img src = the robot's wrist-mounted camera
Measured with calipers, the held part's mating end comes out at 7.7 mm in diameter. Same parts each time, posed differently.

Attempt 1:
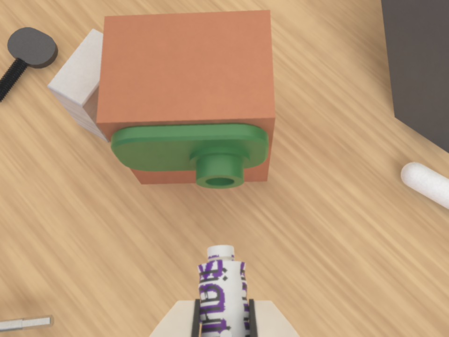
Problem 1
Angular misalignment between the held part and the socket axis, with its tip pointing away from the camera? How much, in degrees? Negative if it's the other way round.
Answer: 2
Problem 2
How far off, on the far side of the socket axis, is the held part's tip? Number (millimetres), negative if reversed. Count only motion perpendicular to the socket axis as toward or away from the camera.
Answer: 0
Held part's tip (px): (220, 247)
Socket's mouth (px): (219, 182)
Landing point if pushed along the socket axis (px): (219, 182)

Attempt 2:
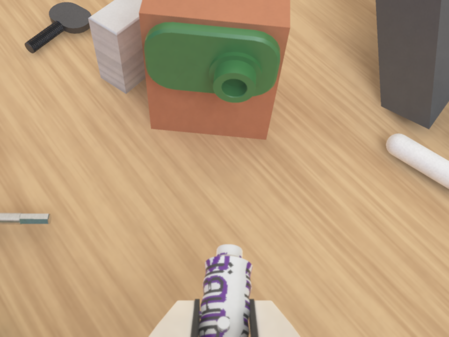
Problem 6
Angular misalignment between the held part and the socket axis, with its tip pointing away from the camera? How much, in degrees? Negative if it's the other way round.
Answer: 0
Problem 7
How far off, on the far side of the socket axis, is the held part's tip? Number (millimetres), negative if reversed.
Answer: 11
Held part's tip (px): (229, 249)
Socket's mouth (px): (234, 88)
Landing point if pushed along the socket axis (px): (240, 109)

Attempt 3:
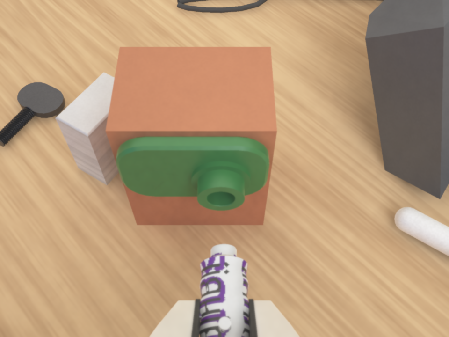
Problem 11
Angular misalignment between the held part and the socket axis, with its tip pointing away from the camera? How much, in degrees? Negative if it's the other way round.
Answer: 1
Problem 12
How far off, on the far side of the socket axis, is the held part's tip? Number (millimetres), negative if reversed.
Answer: 4
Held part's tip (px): (223, 249)
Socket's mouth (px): (220, 199)
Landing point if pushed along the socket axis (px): (223, 206)

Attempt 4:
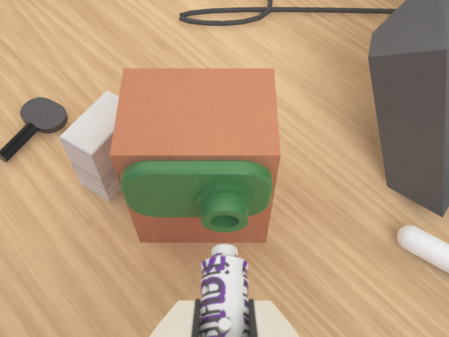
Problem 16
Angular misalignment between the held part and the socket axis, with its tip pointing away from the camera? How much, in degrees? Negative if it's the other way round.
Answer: 0
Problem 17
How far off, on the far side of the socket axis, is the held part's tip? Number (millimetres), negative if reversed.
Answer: 0
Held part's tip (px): (224, 249)
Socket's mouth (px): (224, 222)
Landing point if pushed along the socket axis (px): (224, 222)

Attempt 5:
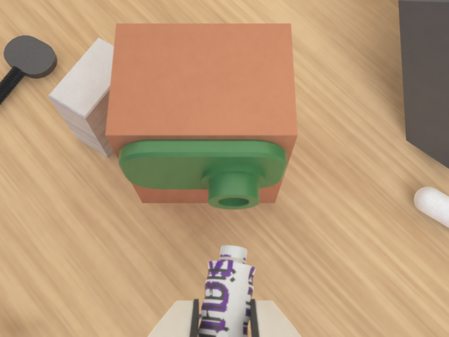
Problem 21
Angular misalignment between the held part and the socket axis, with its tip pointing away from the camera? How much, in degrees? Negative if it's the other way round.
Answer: -1
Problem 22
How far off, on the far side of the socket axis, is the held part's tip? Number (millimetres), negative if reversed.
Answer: 7
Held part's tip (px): (234, 248)
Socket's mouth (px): (233, 202)
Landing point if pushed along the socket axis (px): (233, 209)
